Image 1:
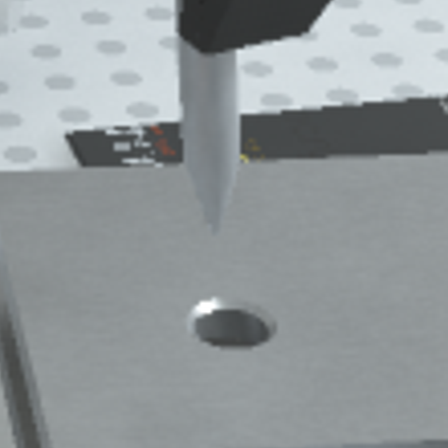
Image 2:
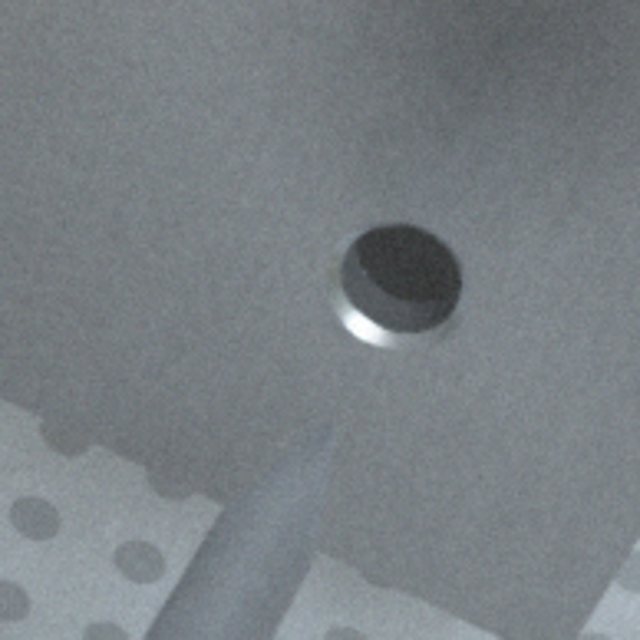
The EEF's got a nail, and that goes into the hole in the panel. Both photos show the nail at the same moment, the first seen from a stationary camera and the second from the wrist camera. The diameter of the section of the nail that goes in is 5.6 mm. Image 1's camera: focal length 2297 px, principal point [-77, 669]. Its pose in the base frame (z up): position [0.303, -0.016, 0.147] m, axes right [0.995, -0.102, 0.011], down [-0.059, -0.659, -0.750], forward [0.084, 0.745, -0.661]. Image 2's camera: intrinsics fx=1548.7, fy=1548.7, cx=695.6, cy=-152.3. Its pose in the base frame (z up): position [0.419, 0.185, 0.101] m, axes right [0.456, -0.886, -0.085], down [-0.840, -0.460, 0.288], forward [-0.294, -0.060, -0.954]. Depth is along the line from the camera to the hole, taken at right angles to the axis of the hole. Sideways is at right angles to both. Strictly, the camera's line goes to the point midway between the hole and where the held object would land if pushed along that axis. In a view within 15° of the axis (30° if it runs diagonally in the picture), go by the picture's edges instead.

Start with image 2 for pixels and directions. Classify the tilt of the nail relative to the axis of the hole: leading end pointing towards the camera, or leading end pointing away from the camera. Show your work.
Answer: Leading end at [330, 426]
10 mm back along its center line: [252, 562]
If it were straight, that would be at [270, 550]
The difference has a component of 19.5 px away from the camera
At about 15.32 px/mm, that's 19.5 / 15.32 = 1.3 mm
Its tail end leans asin(1.3 / 10) = 7° that way, so its leading end points towards the camera
=> towards

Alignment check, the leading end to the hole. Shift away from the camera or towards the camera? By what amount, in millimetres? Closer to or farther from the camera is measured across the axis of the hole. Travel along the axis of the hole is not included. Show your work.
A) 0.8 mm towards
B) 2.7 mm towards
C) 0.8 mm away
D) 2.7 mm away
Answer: Image 2: leading end at [330, 426], hole at [397, 286]
Image 1: leading end at [215, 234], hole at [231, 323]
Let g be the gap along the axis, d the offset away from image 2's camera, and s the offset to the right in image 2
s ≈ 0.0 mm
In image 2 it looks 8.6 mm out along the axis: 0.59 g + 0.81 d = 8.6
In image 1 it looks 8.7 mm out along the axis: 0.84 g - 0.16 d - 0.51 s = 8.7
Solving: g = 10.9 mm, d = 2.7 mm
=> B

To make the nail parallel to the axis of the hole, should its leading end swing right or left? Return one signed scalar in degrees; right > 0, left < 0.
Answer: -3

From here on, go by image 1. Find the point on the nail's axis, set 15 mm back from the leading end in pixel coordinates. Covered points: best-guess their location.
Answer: [209, 96]

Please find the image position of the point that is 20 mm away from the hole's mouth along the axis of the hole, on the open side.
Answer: [251, 151]

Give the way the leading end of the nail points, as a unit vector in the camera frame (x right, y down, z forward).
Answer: [0.12, 0.77, 0.63]

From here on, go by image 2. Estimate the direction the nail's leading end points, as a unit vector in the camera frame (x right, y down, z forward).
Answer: [0.19, -0.37, 0.91]

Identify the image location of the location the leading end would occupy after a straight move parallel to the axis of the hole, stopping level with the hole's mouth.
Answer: [381, 318]

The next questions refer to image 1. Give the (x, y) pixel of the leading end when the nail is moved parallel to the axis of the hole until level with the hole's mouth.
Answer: [205, 325]

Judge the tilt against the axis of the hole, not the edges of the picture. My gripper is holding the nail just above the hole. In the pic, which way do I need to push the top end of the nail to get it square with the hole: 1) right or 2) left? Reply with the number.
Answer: 1

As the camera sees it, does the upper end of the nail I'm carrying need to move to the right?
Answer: Yes
